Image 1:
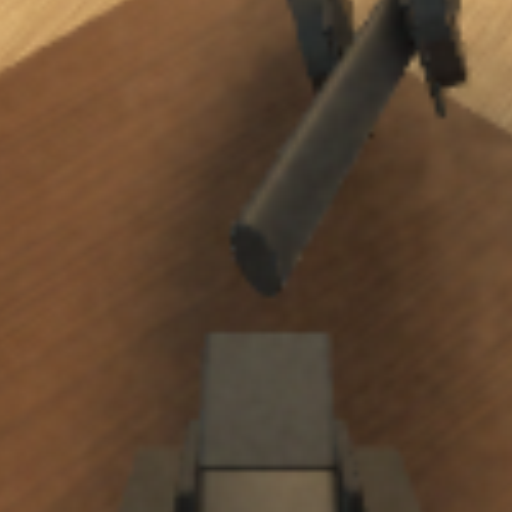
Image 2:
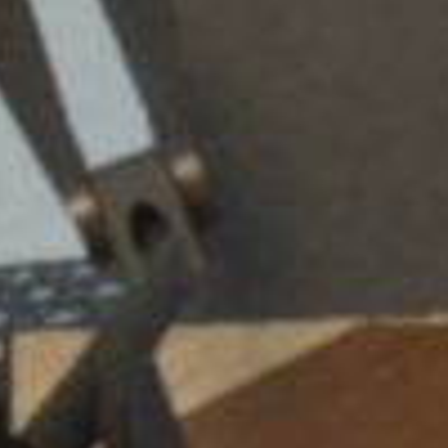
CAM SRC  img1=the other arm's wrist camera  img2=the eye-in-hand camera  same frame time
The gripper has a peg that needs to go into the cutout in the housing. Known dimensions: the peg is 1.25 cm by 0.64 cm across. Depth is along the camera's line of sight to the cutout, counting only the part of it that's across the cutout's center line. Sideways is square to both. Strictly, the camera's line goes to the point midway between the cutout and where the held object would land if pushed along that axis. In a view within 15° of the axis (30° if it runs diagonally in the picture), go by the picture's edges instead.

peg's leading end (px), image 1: [254, 262]
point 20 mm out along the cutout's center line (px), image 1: [265, 270]
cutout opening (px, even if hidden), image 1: [266, 389]
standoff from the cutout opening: 22.5 mm
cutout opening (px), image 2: [151, 235]
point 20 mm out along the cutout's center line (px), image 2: [163, 266]

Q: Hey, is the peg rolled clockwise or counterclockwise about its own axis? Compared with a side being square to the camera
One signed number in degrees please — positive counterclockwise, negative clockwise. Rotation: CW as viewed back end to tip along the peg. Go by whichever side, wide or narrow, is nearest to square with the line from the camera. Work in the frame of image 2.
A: +31
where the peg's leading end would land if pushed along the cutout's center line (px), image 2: [160, 238]
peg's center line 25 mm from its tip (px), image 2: [127, 341]

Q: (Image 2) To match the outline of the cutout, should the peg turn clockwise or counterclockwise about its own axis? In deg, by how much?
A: 20° counterclockwise
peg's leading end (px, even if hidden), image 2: [174, 273]
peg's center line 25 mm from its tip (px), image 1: [322, 150]
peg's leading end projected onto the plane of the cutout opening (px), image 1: [254, 395]

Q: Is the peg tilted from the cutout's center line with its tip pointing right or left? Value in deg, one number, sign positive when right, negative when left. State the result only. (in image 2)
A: +23

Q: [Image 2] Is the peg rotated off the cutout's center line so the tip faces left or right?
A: right
